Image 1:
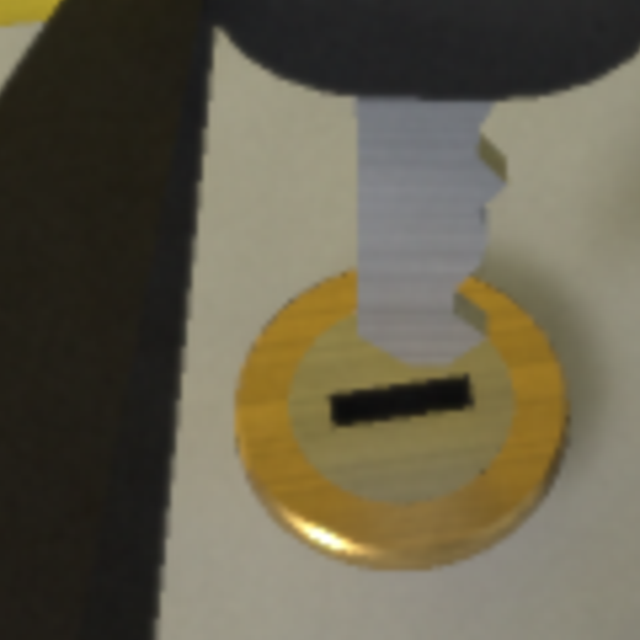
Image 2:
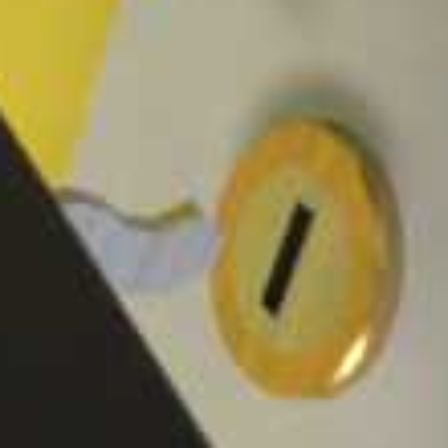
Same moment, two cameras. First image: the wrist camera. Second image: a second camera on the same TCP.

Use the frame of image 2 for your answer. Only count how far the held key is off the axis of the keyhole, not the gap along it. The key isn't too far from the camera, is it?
No, it isn't.
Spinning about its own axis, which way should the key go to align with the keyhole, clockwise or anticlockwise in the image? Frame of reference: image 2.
It should go anticlockwise.
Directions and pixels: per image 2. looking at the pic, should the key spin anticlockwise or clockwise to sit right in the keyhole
anticlockwise
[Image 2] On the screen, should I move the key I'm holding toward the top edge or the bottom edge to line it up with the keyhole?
bottom
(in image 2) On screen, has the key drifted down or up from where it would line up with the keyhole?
Up
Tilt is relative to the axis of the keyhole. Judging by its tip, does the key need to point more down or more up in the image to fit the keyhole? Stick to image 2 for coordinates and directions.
up
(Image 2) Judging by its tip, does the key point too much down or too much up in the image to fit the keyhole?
down
